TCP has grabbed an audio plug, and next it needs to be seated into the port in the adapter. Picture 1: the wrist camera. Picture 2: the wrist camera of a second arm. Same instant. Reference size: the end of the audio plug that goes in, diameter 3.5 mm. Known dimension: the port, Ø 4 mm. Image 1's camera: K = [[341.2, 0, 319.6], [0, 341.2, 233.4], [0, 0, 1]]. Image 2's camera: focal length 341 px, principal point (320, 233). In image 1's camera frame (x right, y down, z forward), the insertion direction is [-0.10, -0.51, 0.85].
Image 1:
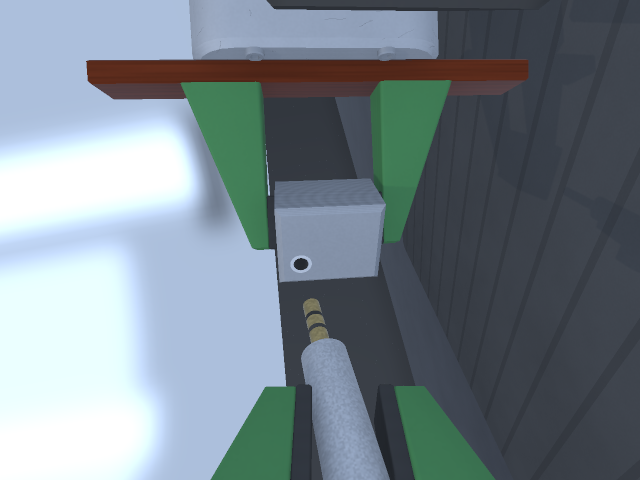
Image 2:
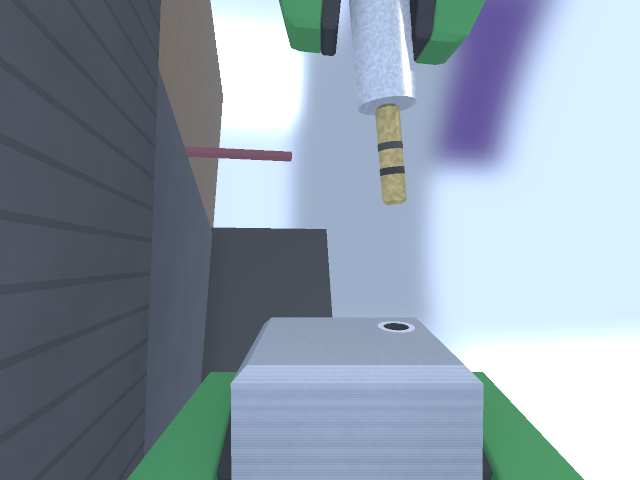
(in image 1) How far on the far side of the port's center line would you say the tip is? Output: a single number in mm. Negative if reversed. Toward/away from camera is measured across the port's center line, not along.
-3.3

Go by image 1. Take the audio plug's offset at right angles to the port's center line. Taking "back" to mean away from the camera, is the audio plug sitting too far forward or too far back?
too far forward
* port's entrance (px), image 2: (396, 326)
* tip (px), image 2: (394, 204)
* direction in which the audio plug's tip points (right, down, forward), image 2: [0.09, 0.99, 0.05]
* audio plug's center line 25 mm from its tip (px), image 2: (380, 26)

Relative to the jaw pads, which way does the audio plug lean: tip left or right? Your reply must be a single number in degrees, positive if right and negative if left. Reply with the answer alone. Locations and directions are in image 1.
-11

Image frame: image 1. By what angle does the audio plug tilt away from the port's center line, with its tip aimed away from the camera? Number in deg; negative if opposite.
1

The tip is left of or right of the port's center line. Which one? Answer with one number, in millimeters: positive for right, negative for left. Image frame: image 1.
1.3

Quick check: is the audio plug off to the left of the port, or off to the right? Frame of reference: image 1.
It's off to the right.

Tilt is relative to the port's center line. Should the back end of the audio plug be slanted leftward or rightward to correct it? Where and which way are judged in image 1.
It should be slanted leftward.

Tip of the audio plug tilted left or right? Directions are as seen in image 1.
Left
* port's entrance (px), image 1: (301, 264)
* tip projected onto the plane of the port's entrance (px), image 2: (394, 333)
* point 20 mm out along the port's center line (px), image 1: (306, 319)
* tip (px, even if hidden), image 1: (310, 303)
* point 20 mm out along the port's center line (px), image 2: (396, 198)
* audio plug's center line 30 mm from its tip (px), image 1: (347, 447)
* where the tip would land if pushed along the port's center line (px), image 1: (304, 253)
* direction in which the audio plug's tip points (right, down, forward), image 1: [-0.19, -0.49, 0.85]
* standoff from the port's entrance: 18.9 mm

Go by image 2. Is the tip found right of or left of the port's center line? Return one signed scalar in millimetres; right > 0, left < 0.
-0.3
